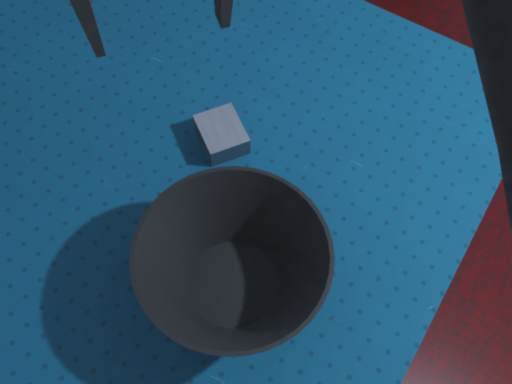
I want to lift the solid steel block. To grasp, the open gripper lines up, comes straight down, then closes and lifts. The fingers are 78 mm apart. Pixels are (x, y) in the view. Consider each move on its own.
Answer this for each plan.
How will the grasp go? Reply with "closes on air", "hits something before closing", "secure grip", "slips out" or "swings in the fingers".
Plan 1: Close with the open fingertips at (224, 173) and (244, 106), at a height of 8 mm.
slips out
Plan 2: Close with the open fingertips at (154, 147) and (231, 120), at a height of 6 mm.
hits something before closing
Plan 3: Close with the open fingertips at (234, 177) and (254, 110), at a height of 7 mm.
slips out
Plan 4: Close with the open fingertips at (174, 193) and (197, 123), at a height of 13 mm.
hits something before closing
